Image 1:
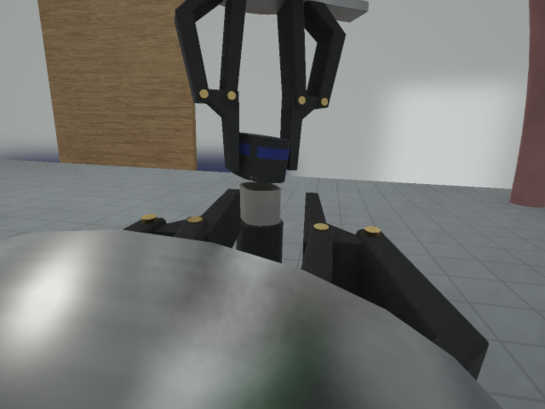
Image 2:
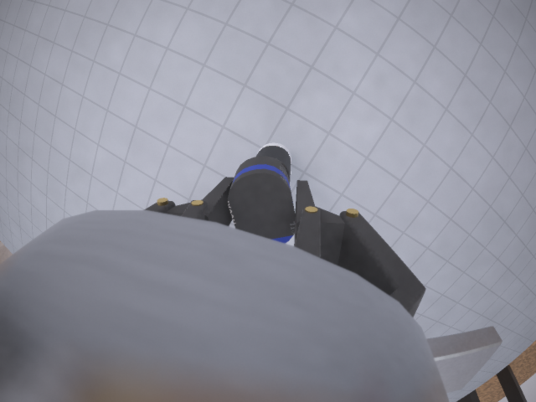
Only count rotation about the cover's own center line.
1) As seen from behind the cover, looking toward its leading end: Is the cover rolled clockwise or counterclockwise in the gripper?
Counterclockwise

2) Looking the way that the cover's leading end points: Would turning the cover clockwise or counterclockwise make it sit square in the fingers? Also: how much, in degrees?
Clockwise, 12.6°
